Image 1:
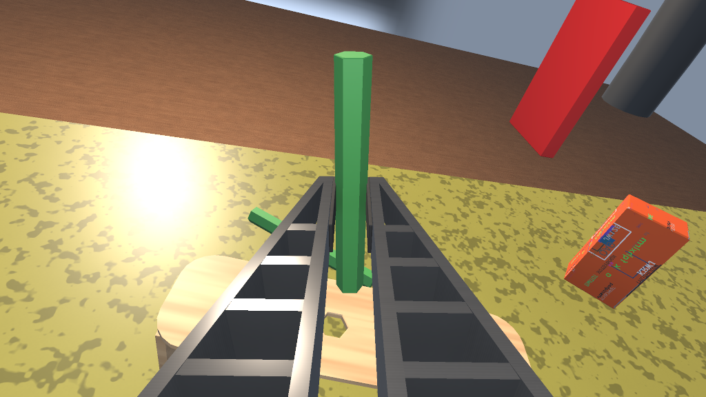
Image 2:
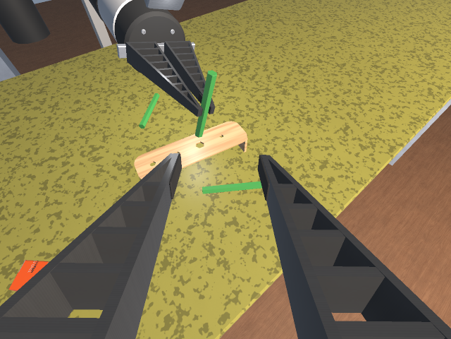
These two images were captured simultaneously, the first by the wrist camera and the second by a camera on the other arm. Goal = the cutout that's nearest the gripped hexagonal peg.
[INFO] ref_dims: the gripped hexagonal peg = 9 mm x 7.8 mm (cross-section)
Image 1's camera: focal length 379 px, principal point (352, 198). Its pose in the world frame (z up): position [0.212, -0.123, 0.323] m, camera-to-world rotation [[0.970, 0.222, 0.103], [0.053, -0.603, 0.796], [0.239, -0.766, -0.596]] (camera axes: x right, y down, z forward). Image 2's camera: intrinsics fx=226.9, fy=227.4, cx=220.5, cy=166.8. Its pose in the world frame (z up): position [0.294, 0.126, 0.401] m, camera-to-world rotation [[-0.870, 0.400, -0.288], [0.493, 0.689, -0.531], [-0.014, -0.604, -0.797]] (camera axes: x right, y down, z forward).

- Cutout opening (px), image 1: (333, 324)
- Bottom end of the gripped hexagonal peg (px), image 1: (349, 285)
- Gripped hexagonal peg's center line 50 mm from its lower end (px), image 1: (351, 145)
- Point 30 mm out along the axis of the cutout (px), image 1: (354, 269)
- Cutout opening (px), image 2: (199, 144)
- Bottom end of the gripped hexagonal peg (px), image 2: (198, 134)
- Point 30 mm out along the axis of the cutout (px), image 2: (197, 125)
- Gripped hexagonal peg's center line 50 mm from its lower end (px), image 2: (207, 95)
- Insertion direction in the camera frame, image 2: [0.01, 0.60, 0.80]
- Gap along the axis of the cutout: 19 mm
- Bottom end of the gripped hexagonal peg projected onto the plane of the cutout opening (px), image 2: (200, 146)
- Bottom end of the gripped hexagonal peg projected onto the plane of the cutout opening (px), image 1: (337, 317)

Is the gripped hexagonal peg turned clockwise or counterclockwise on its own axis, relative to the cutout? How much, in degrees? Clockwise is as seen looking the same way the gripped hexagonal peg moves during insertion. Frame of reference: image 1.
Counterclockwise, 2.9°

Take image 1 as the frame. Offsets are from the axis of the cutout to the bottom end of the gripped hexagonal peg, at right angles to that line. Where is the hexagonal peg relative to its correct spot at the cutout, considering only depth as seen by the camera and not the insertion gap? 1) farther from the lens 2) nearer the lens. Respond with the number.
1

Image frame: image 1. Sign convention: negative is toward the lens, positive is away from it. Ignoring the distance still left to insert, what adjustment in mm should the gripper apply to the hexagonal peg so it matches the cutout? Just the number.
-3

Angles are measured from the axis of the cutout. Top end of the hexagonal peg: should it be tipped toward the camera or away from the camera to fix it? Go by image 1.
toward

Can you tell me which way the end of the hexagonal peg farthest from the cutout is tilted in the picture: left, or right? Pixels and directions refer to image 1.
Left

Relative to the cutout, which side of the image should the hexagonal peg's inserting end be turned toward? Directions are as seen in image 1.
Left
